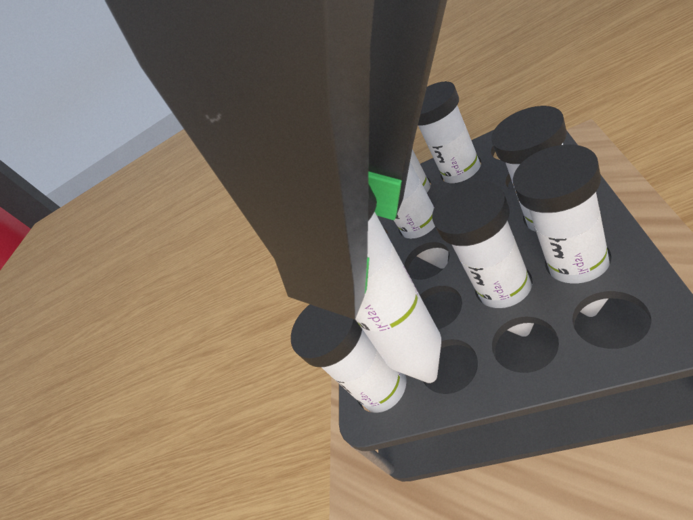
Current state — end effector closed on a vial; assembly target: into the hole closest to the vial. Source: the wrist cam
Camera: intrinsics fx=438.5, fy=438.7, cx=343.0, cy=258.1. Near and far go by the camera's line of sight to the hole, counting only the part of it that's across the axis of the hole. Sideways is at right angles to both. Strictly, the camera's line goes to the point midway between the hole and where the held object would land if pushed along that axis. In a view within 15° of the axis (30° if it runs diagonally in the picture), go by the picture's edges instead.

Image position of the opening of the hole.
(448, 365)
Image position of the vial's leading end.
(430, 376)
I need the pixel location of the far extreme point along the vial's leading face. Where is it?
(426, 371)
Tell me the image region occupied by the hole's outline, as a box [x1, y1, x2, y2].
[419, 339, 477, 393]
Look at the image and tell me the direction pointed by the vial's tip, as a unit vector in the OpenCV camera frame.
[0.45, 0.70, 0.55]
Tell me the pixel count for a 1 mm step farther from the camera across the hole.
2.1
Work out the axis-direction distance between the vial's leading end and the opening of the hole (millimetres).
9 mm
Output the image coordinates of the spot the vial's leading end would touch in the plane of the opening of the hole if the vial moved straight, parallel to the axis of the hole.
(438, 386)
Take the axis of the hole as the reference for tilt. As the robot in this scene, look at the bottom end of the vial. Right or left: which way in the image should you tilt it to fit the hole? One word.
right
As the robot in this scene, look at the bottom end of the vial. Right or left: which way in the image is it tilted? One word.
left
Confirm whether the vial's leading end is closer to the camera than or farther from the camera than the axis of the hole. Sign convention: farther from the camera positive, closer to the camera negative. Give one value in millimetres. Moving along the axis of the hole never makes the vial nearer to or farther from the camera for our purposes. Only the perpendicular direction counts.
-5
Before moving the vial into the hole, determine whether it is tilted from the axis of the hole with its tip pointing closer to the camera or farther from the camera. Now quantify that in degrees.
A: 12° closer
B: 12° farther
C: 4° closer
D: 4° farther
C
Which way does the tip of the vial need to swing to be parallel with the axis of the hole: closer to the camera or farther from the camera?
Farther
